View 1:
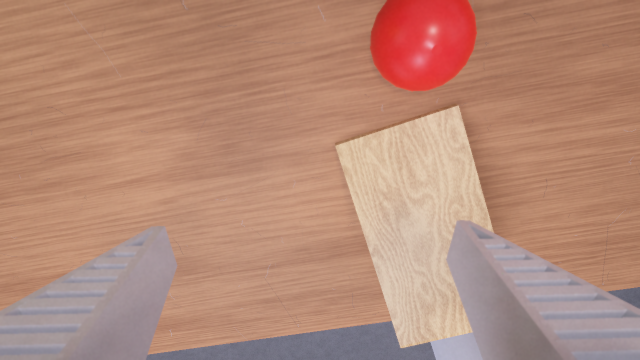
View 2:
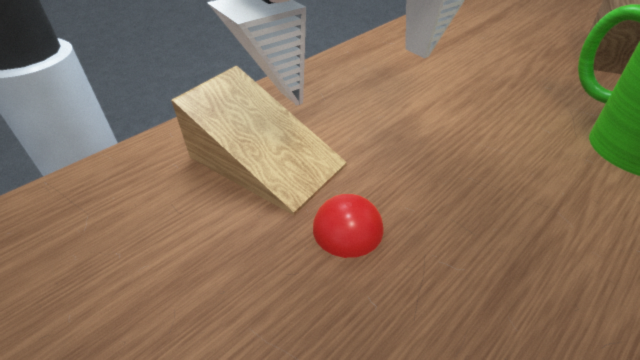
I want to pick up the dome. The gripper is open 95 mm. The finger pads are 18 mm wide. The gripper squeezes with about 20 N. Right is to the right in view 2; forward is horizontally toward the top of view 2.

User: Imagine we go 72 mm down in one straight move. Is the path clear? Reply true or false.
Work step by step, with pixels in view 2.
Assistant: Path of the gripper's tip: (359, 73) to (355, 161)
Height above the table: 67 mm to -5 mm
After 52 mm, a finger hits the wedge at (288, 160).
Answer: false
